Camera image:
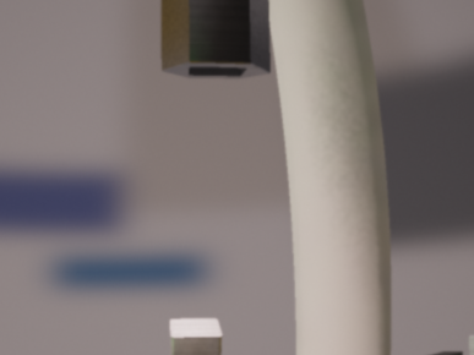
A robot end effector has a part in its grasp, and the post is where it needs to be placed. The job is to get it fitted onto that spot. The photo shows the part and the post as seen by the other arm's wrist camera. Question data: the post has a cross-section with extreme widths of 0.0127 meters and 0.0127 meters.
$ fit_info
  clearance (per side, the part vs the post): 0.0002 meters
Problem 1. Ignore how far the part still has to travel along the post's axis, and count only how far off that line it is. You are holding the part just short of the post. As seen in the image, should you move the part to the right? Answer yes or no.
No
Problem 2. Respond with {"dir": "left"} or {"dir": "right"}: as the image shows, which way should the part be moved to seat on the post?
{"dir": "left"}
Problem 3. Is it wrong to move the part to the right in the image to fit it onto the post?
Yes
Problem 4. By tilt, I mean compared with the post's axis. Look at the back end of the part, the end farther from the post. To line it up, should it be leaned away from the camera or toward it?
Away
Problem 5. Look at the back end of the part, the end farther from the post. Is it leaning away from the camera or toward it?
Toward it
